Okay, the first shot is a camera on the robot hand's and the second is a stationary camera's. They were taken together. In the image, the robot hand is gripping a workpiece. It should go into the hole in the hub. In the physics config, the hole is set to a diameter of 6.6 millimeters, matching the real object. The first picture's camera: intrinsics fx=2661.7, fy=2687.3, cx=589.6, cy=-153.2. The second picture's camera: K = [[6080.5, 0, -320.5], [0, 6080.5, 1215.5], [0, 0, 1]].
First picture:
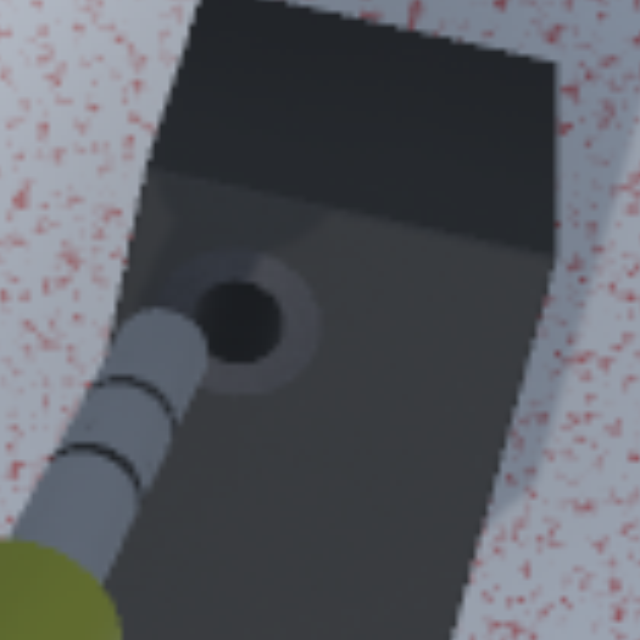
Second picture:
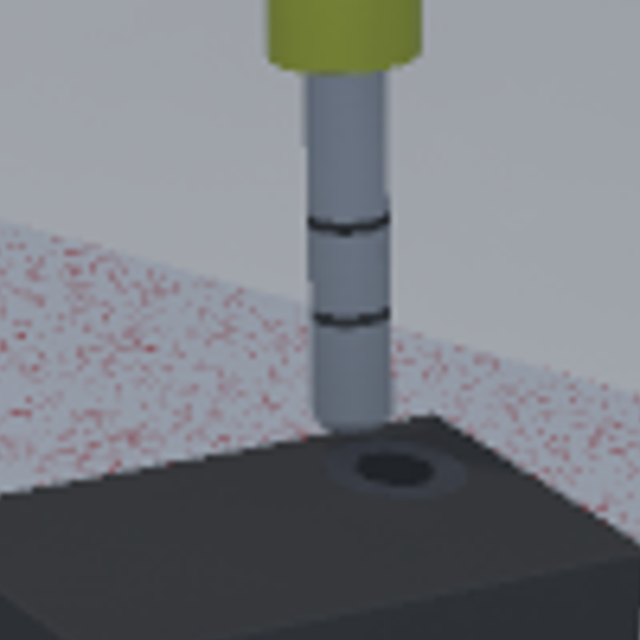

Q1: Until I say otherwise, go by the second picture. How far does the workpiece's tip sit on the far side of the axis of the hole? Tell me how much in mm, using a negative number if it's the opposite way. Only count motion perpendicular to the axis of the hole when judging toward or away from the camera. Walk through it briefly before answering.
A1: The second picture: tip at [352, 424], hole at [394, 469]
The first picture: tip at [167, 341], hole at [237, 322]
Let g be the gap along the axis, d the offset away from the second picture's camera, and s the offset to the right in the second picture
s ≈ -3.7 mm
In the second picture it looks 3.1 mm out along the axis: 0.92 g + 0.39 d = 3.1
In the first picture it looks -4.4 mm across the axis (right is positive): -0.79 d + 0.62 s = -4.4
Solving: g = 2.2 mm, d = 2.7 mm
Answer: +2.7
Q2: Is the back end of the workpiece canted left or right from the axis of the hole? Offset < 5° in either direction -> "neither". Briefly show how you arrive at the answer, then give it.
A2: Tip at [352, 424]
30 mm back along its center line: [344, 53]
If it were straight, that would be at [395, 63]
The difference has a component of 51.7 px left
At about 13.06 px/mm, that's 51.7 / 13.06 = 4.0 mm
Its back end leans asin(4.0 / 30) = 8° that way, so its tip points right
Answer: left
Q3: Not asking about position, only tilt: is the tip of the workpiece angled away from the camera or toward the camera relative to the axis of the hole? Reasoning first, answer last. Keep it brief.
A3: If it were straight, the workpiece would be seen about 67° from end-on
It's seen about 71° from end-on
Its back end leans 71 - 67 = 4° away from the camera, so its tip points toward the camera
Answer: toward
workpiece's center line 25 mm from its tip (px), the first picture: [49, 570]
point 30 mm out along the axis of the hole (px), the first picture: [178, 587]
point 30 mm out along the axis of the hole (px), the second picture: [438, 107]
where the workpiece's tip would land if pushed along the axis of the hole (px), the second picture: [349, 451]
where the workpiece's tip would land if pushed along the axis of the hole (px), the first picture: [171, 324]
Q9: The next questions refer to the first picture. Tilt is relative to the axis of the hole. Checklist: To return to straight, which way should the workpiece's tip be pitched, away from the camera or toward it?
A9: The tip should be pitched 4° away from the camera.
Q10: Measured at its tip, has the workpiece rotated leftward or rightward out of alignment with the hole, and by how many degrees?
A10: Rightward, 7°
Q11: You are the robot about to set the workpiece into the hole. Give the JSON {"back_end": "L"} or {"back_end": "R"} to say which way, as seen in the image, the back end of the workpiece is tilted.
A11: {"back_end": "L"}
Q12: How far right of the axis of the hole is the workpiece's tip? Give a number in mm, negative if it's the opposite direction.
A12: -4.4
